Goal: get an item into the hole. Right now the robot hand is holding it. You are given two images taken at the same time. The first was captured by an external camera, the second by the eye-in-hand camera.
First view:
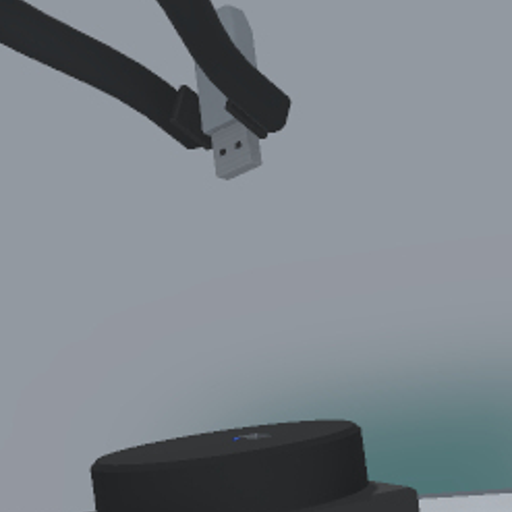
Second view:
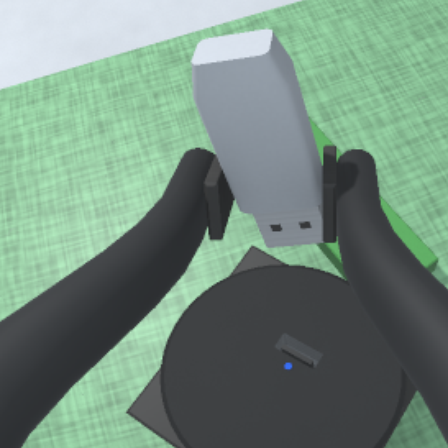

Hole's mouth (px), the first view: (255, 436)
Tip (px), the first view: (239, 171)
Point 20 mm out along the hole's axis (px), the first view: (245, 356)
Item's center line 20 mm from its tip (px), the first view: (229, 98)
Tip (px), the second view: (298, 236)
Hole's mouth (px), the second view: (298, 350)
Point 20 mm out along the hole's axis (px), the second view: (295, 330)
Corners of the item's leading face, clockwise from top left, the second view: (268, 230), (330, 224), (330, 243), (266, 248)
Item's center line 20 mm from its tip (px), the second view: (271, 161)
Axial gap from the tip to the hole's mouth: 66.2 mm
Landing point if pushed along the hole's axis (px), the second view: (309, 336)
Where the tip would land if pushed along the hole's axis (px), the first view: (275, 432)

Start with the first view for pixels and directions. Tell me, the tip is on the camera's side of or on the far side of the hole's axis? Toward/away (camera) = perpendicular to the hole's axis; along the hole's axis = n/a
Far side

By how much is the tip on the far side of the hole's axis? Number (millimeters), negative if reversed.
+1.4

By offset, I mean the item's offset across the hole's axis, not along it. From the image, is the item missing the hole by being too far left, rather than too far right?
No

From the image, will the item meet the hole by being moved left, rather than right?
Yes

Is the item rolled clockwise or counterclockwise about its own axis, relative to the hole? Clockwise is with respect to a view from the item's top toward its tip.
Counterclockwise

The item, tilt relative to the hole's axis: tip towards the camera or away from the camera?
Towards

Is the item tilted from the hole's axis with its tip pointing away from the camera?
No

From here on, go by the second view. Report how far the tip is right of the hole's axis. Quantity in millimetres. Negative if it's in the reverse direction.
+3.5

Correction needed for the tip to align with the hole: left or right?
Left

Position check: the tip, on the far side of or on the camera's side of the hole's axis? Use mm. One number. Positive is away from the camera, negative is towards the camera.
+3.8

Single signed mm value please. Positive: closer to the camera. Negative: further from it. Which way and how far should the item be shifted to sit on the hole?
3.8
